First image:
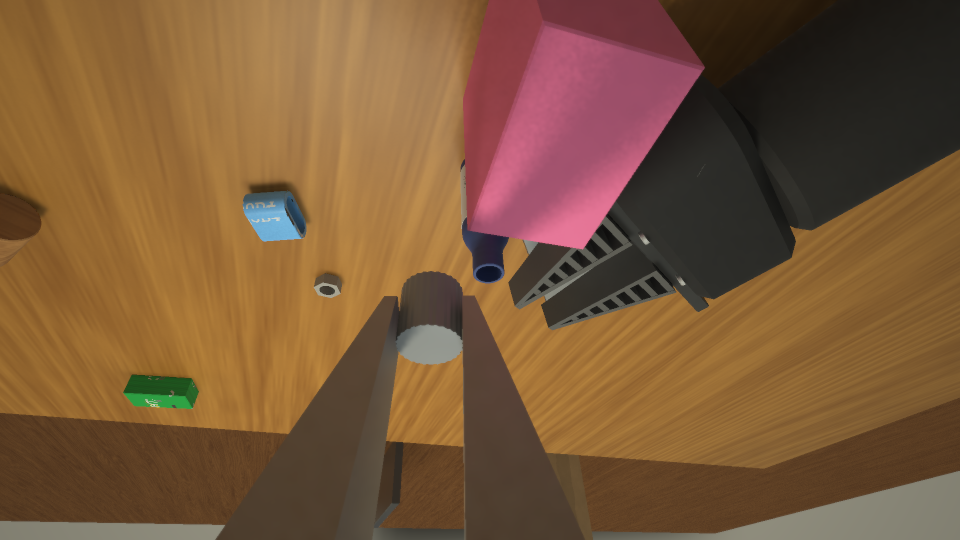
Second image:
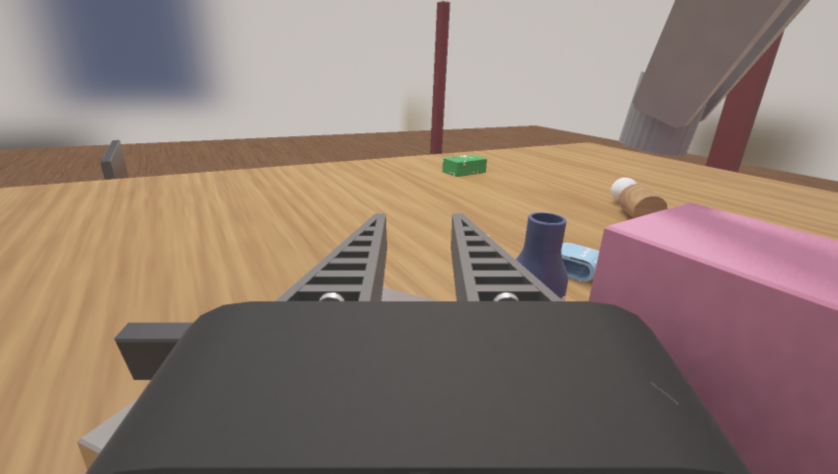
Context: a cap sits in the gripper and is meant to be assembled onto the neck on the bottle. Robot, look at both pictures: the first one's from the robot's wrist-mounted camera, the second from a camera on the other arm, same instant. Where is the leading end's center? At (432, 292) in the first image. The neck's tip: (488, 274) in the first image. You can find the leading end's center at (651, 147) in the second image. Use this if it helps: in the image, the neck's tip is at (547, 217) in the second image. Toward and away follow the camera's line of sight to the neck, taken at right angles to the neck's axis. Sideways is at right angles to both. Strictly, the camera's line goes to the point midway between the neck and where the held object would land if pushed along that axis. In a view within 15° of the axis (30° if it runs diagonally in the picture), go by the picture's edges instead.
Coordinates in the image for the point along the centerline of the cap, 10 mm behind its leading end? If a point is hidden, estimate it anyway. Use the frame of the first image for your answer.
(431, 318)

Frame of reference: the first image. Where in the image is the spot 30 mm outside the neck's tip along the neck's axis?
(493, 346)

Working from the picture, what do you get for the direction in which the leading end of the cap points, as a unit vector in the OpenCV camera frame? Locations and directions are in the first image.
[-0.03, -0.72, 0.70]

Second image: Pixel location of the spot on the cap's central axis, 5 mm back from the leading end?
(657, 129)

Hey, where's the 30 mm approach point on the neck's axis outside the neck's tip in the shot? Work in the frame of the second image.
(563, 116)

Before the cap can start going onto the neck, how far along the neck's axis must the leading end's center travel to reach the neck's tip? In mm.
22.3 mm

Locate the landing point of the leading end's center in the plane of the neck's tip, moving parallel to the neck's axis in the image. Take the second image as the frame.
(633, 219)

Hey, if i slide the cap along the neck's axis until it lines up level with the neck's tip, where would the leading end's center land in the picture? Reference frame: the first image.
(433, 237)

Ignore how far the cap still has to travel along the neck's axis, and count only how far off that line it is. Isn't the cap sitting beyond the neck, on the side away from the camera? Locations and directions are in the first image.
No

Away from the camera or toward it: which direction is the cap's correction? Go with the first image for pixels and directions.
Away from the camera.

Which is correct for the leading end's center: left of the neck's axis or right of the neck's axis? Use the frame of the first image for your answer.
left

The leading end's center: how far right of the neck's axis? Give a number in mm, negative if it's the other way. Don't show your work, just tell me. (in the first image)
-18.5

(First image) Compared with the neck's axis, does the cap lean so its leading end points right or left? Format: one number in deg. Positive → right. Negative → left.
0.6

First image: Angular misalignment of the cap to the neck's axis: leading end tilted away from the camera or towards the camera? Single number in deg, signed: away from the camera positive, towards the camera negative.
6.0

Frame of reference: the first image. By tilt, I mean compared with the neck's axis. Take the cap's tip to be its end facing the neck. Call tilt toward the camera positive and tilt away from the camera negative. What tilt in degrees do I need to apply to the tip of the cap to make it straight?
+6.0°
